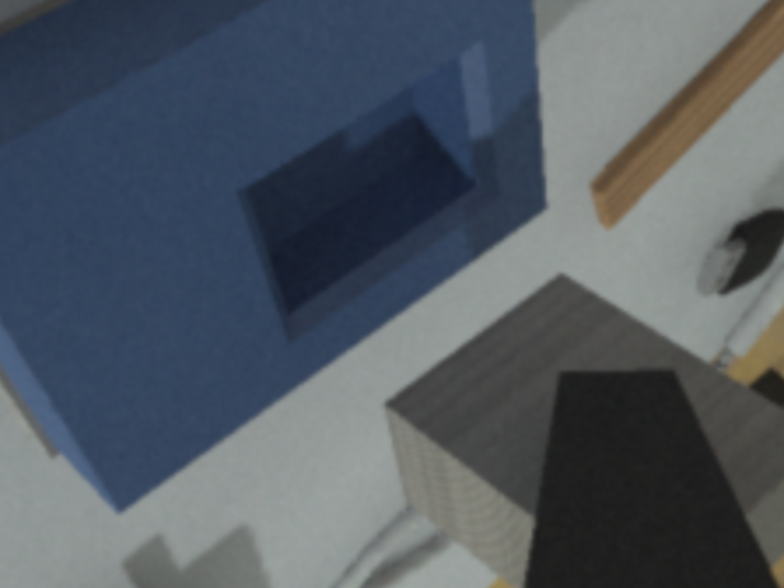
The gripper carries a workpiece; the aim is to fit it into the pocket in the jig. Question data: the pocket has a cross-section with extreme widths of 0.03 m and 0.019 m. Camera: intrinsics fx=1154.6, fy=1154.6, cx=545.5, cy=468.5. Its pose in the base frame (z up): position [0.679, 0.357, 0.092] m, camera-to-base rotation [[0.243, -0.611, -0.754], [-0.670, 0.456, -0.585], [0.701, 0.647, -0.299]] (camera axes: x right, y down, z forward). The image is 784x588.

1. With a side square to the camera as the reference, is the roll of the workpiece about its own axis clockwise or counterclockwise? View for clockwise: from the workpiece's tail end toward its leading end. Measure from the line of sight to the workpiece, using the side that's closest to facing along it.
clockwise
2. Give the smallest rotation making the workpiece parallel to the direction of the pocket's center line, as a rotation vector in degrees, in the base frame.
[-1, -2, 0]
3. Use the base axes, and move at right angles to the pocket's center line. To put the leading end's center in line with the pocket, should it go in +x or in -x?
+x
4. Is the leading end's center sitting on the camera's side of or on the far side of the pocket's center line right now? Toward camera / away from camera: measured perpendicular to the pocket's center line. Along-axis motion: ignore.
far side
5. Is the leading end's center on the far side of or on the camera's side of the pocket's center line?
far side
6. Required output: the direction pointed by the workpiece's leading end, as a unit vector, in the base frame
[-0.20, -0.02, -0.98]
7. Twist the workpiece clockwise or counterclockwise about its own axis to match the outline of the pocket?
counterclockwise
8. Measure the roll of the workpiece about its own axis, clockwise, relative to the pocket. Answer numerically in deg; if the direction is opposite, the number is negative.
+2
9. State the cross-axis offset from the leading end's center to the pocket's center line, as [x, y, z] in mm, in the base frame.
[21.3, 4.8, -3.8]
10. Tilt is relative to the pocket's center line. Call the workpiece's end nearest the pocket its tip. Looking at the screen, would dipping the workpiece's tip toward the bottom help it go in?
No
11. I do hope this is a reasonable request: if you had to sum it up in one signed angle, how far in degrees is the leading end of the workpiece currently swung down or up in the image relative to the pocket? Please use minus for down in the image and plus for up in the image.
-2°
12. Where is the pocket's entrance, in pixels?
[383, 195]
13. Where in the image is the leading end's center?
[481, 385]
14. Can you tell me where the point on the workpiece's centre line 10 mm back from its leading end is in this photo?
[538, 426]
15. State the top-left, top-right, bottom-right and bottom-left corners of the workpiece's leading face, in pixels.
[381, 402], [559, 271], [563, 372], [403, 499]
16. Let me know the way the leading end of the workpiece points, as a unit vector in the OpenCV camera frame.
[-0.72, -0.53, 0.46]
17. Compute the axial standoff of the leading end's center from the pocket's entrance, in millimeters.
13.9
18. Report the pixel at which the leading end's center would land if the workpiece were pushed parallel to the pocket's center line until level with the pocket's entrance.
[408, 329]
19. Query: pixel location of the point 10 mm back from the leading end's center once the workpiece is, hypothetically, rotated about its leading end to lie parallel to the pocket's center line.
[537, 429]
